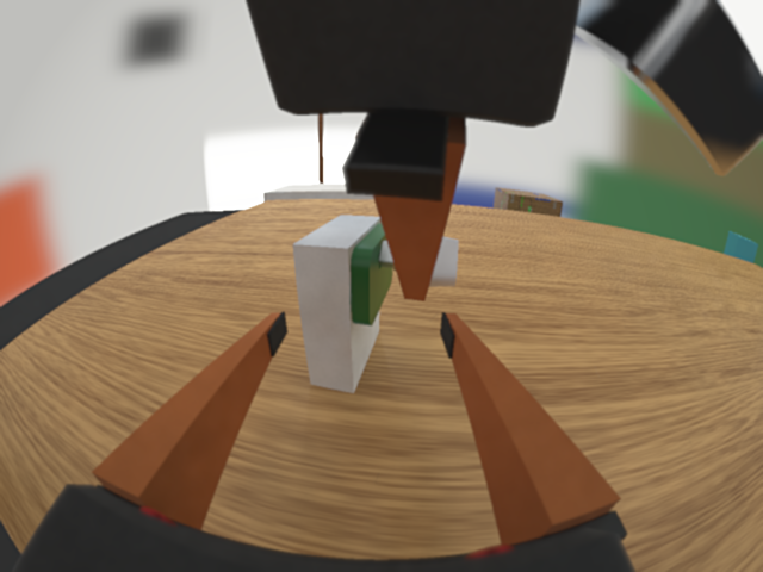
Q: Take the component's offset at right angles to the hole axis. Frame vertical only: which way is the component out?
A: Toward the top
